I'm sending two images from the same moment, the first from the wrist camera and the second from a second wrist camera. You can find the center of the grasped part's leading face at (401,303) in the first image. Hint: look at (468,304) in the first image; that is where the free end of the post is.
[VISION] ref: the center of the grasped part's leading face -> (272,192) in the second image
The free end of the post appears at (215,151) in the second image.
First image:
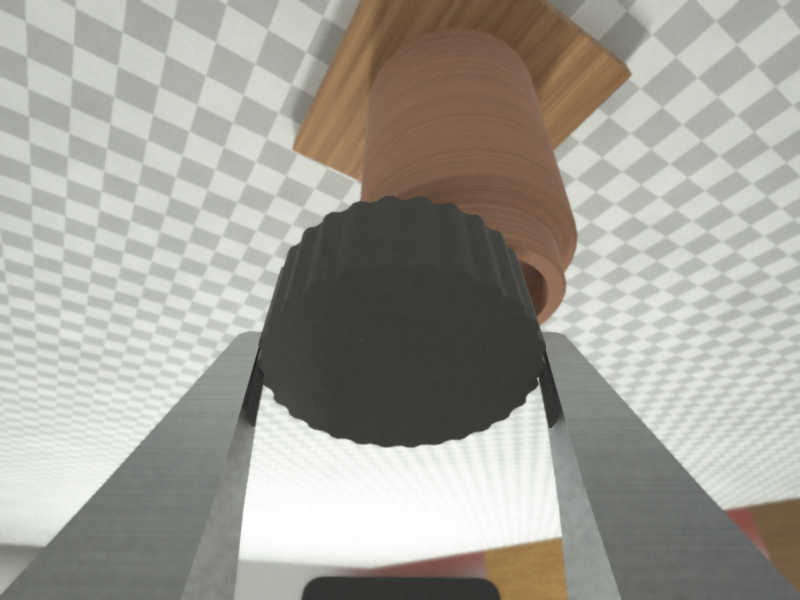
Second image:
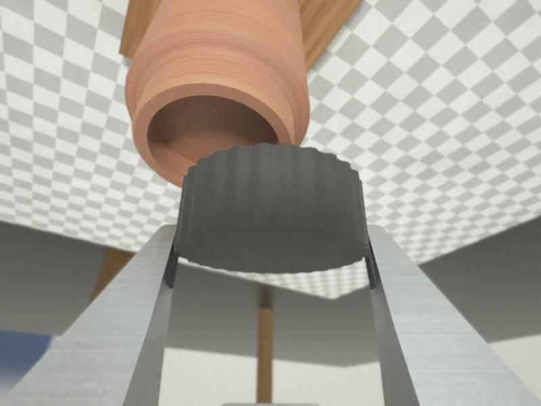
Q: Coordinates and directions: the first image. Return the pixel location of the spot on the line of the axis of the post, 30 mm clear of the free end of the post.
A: (480,418)
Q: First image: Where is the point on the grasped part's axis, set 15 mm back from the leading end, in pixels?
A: (401,354)
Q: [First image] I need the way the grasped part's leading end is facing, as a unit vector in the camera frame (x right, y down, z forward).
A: [-0.01, -0.67, 0.74]
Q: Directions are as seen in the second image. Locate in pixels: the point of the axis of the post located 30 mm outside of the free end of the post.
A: (201,240)
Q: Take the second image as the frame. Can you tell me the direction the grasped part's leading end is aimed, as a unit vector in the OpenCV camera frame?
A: [0.01, -0.92, 0.40]
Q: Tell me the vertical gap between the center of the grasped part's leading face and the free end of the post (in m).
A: 0.0073
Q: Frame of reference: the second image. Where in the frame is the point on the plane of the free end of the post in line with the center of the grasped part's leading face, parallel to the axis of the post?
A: (272,175)
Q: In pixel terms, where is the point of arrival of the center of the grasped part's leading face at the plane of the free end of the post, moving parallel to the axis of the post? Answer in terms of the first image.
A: (401,277)
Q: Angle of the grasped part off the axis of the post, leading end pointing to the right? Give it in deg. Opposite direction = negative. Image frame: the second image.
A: -1
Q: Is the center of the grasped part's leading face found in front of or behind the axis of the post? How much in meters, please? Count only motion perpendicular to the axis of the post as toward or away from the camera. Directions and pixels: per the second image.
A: 0.0085 m behind
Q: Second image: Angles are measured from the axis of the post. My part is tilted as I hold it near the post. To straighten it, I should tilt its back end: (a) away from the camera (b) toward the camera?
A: b
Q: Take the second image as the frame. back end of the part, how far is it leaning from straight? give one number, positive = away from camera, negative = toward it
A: +12°
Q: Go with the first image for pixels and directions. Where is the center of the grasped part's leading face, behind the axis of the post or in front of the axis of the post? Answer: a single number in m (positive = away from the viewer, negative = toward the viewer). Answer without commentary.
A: -0.0122
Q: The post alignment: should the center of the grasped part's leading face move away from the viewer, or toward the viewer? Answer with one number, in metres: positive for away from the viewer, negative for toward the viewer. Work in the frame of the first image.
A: 0.0122
